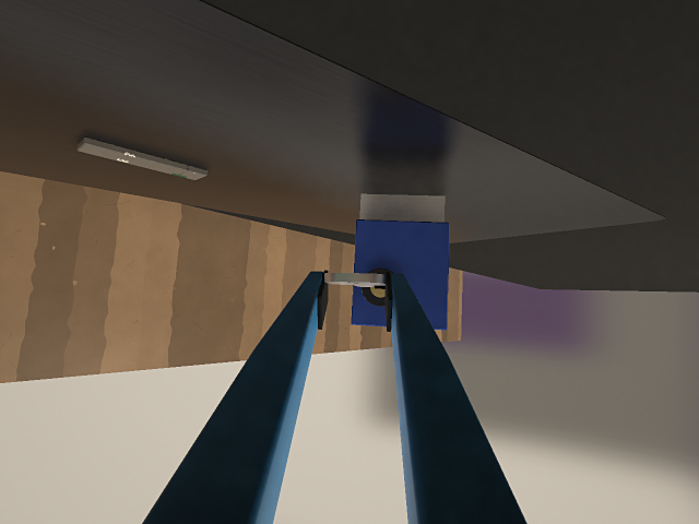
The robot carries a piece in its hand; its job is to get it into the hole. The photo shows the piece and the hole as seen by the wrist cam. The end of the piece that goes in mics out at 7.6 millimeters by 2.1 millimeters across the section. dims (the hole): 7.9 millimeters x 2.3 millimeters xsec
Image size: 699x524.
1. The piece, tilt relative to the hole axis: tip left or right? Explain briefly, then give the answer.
Tip at [367, 284]
30 mm back along its center line: [359, 280]
If it were straight, that would be at [363, 281]
The difference has a component of 4.3 px left
At about 2.57 px/mm, that's 4.3 / 2.57 = 1.7 mm
Its rear end leans asin(1.7 / 30) = 3° that way, so its tip points right
=> Right
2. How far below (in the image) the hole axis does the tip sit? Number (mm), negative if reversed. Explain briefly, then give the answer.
Tip at [367, 284], hole at [380, 287]
Gap along the axis ≈ 85.6 mm
Pushed straight in, it lands at [373, 291]
Its miss has a component of 4.1 px down in the image
Scale that way ≈ 1.51 px/mm
Offset = 4.1 / 1.51 = 2.7 mm
=> 2.7
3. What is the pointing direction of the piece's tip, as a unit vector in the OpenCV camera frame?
[0.15, 0.11, 0.98]
